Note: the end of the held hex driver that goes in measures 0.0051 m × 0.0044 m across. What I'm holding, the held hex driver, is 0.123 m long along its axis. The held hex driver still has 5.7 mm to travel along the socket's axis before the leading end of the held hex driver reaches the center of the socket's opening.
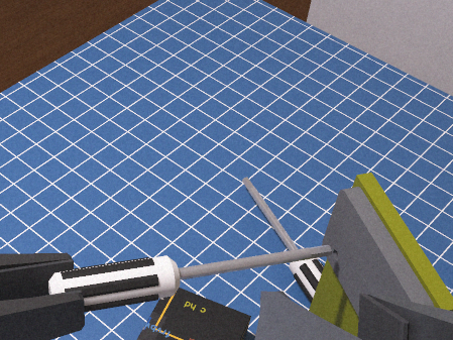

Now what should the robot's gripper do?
Twist the held hex driver 10° clockwise, as seen from its back end. Move the held hex driver 2.6 mm toward the bottom of the picture and 7.3 mm to the far side. Then push it straight in.
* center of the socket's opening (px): (335, 254)
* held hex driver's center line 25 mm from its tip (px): (276, 258)
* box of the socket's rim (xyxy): [332, 249, 338, 260]
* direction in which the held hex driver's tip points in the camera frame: [0.97, -0.14, 0.21]
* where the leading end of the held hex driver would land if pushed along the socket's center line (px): (341, 247)
